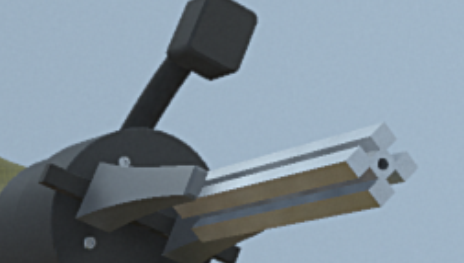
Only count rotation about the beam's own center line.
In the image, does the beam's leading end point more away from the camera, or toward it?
Toward

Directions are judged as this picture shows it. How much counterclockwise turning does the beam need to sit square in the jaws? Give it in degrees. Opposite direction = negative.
26
